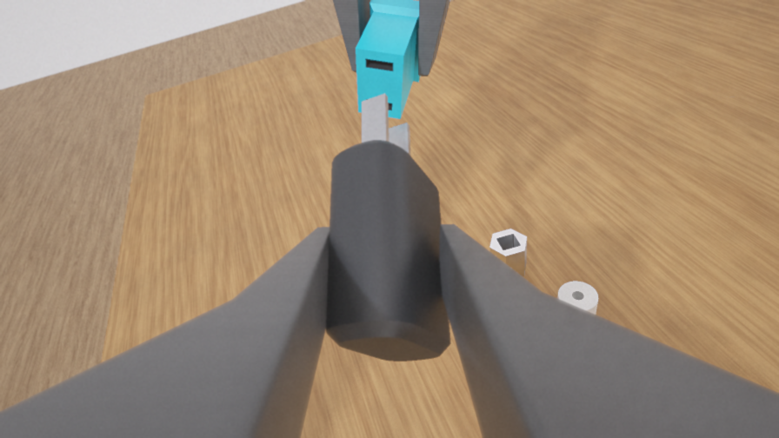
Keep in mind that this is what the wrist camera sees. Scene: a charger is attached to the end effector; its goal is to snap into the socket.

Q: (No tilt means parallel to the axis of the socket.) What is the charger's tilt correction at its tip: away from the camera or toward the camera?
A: The tip needs 8° away from the camera.
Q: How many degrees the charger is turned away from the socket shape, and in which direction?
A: 26° counterclockwise
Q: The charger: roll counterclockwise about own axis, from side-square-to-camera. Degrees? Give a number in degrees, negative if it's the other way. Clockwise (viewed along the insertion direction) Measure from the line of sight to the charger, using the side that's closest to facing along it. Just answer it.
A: 26
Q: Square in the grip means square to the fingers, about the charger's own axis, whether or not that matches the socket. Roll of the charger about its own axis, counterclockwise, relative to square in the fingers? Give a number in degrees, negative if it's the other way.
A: 26
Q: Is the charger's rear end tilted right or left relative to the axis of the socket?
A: Right
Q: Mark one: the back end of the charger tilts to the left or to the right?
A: right
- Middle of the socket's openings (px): [379, 85]
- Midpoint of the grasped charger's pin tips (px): [386, 113]
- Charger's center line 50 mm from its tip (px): [391, 306]
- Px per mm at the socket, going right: 3.8
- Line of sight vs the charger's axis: 51°
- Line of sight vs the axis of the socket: 38°
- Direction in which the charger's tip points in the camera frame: [-0.02, -0.90, 0.44]
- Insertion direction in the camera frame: [0.22, -0.77, 0.60]
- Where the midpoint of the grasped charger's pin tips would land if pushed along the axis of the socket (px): [395, 88]
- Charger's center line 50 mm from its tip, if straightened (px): [326, 279]
